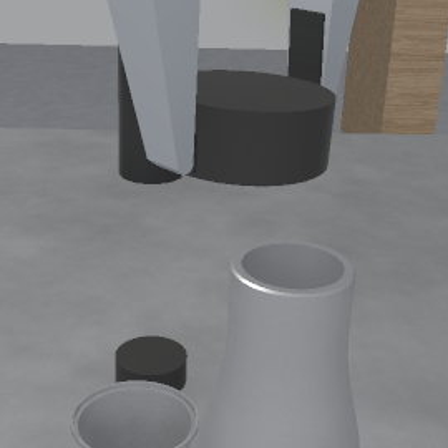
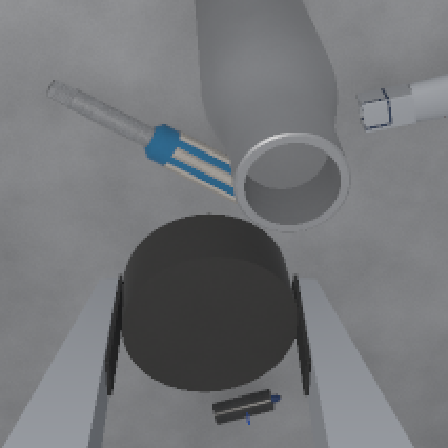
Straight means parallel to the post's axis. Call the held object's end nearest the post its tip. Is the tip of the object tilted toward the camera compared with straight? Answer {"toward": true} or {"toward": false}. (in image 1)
{"toward": true}

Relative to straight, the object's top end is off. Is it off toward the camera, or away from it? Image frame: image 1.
away

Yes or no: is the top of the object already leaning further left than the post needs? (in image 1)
no

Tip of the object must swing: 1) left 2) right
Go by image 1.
2

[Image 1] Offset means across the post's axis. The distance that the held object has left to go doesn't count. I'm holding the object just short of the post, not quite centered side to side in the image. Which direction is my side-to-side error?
Leftward.

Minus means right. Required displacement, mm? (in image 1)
-11.6 mm

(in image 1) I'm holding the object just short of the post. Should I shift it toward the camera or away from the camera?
I should shift it away from the camera.

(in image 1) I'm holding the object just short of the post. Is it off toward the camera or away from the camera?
It's off toward the camera.
